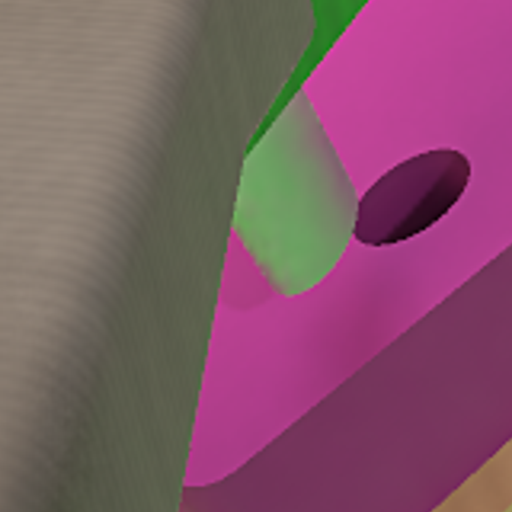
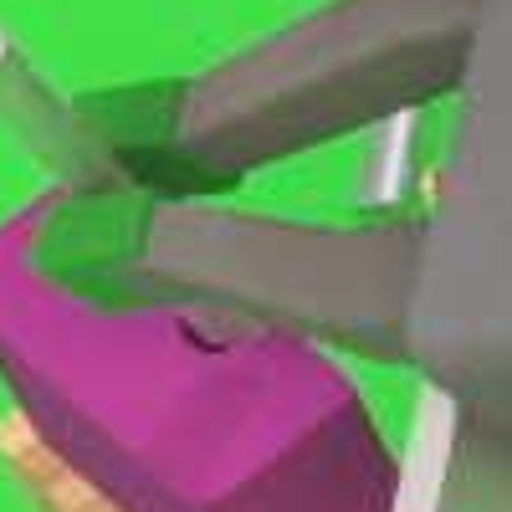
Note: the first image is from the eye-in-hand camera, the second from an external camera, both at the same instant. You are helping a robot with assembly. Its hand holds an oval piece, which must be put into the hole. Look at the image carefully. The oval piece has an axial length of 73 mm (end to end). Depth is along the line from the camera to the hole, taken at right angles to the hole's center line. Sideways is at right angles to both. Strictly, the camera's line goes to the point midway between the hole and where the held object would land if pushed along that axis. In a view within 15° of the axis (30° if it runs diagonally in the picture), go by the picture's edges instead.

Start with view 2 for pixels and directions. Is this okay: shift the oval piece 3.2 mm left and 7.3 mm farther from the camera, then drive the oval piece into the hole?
Not yet. Tilt the oval piece's tail end 8.7 degrees right and 5.6 degrees farther from the camera, pivoting on its lower end. Turn it 35.4 degrees clockwise, as seen from its tail end. Then make that move, and push it straight in.
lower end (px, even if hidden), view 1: (314, 236)
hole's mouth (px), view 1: (411, 196)
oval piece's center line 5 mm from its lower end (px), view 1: (292, 198)
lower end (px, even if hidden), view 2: (233, 329)
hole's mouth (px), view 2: (205, 330)
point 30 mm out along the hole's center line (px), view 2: (128, 189)
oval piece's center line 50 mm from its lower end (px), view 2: (57, 139)
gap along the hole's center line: 6.5 mm
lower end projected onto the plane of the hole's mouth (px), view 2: (249, 358)
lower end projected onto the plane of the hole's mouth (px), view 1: (327, 276)
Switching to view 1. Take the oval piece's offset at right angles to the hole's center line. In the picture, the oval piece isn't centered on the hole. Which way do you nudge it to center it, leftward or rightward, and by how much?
Rightward, 6.9 mm
